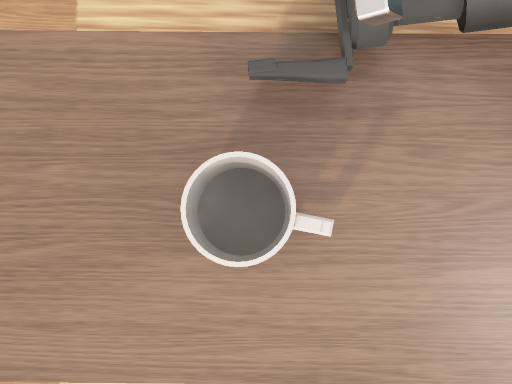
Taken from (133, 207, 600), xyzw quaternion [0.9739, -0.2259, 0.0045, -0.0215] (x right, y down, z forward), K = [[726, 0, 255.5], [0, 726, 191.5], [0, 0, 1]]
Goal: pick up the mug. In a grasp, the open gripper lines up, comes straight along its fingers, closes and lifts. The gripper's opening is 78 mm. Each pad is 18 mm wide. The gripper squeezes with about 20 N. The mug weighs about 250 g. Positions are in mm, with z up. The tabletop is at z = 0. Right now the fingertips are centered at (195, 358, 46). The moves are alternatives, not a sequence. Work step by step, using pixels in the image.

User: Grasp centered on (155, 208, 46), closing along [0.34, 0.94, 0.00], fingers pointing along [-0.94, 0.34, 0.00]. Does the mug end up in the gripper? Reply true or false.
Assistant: Open fingertips: (275, 159) and (287, 261)
Their height above the table: 46 mm
Way in: clear.
The fingers overlap it by 34 mm from their tips.
Width at the pads: 11 mm
Once gripped, the pads press on it head-on.
Weight: about 250 g
Center of mass: (248, 212)
The pads can hold that.
Answer: true

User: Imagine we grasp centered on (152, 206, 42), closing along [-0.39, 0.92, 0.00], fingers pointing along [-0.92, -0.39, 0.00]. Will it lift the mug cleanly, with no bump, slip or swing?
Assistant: Open fingertips: (240, 180) and (316, 247)
Their height above the table: 42 mm
Way in: a finger hits the mug at (254, 163).
Answer: No
